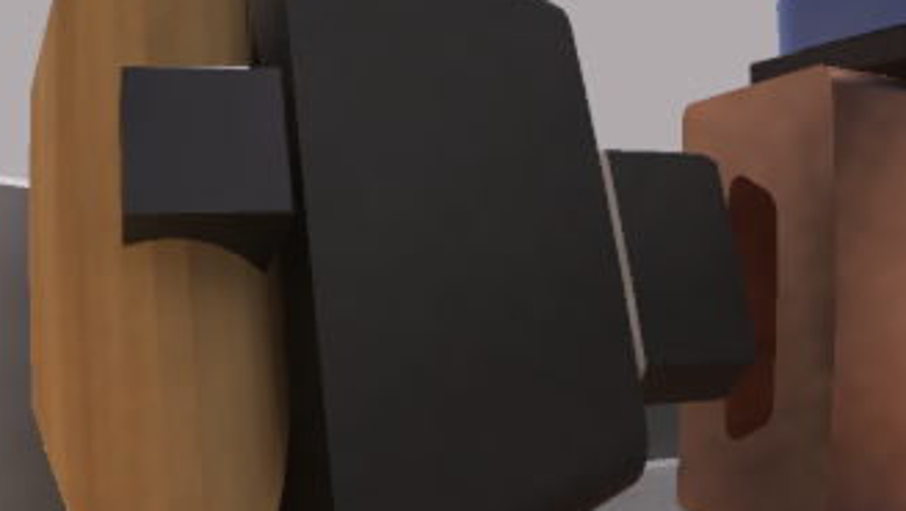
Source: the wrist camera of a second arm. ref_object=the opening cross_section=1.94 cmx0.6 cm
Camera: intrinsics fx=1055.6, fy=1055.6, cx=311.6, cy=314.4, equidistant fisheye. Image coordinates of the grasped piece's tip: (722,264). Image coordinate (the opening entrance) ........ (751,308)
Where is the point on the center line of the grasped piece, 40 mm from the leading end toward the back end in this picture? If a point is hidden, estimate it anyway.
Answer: (83,278)
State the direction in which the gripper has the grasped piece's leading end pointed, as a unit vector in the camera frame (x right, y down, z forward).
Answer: [0.98, -0.03, 0.21]
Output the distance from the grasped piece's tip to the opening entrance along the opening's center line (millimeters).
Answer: 5.8 mm
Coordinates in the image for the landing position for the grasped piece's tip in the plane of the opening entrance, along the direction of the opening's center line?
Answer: (791,267)
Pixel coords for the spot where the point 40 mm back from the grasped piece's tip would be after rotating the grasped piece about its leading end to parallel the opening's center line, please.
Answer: (83,246)
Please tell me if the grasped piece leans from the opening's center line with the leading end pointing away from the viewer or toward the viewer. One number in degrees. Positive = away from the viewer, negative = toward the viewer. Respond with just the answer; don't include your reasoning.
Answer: 0
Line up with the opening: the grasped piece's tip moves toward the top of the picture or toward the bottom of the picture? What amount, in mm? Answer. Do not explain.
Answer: down, 2.9 mm
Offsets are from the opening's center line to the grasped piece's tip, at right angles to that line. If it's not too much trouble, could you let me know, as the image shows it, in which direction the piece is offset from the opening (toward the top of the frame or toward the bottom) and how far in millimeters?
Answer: Toward the top of the frame, 2.9 mm
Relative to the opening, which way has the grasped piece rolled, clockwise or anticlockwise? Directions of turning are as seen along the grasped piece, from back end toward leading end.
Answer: anticlockwise
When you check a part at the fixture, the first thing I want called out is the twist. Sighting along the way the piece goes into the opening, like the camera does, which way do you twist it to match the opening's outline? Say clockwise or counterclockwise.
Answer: clockwise
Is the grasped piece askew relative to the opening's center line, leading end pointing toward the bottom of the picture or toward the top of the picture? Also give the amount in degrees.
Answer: up, 3 deg
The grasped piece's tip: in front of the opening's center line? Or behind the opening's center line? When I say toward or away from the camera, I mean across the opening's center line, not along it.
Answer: in front
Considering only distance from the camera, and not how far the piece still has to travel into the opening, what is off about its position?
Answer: It is too close to the camera
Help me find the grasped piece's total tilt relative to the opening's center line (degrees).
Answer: 3 deg
